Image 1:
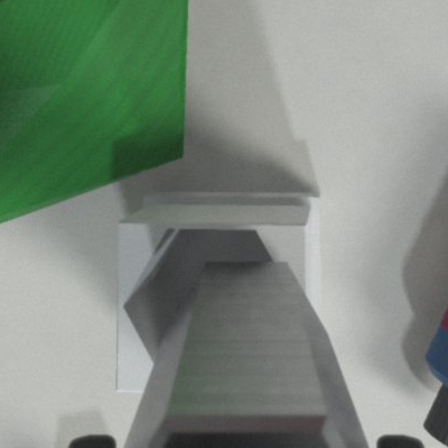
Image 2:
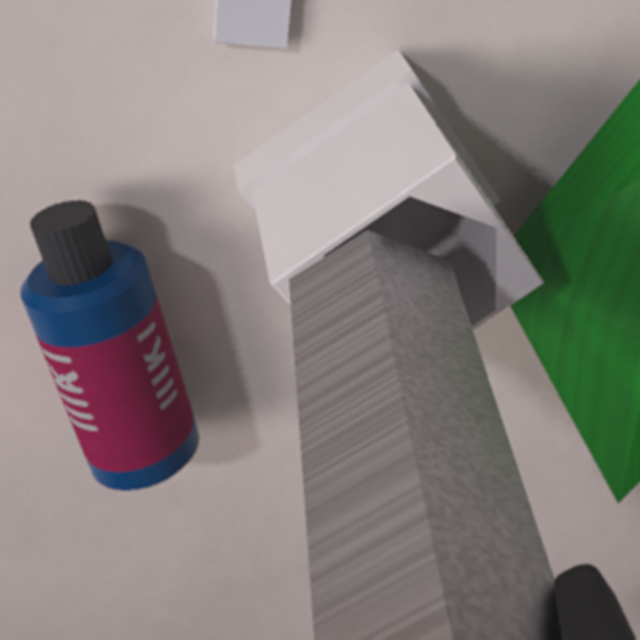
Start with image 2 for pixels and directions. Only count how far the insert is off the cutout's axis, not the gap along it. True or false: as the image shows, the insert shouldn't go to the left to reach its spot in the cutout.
True
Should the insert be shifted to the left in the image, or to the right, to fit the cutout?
It should be shifted to the right.
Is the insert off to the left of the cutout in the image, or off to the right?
It's off to the left.
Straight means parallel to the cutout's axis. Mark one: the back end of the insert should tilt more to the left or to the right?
right
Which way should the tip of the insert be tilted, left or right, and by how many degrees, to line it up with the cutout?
Left, 5 degrees
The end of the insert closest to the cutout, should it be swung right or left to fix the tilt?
It should be swung left.
